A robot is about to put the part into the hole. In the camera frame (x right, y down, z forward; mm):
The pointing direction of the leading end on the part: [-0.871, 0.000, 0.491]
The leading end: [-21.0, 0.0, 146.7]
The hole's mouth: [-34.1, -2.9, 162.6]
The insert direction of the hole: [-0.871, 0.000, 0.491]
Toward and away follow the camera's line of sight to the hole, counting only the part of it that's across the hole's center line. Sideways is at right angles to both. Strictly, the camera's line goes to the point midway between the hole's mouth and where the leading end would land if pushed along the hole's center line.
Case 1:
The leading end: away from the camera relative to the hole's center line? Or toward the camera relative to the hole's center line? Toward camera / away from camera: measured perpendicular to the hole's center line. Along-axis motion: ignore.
Toward
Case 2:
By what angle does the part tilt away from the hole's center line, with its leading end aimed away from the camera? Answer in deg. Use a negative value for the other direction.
0
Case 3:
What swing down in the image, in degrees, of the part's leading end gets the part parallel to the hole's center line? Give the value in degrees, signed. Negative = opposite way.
0
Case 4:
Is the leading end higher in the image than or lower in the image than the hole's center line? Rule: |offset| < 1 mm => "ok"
Lower
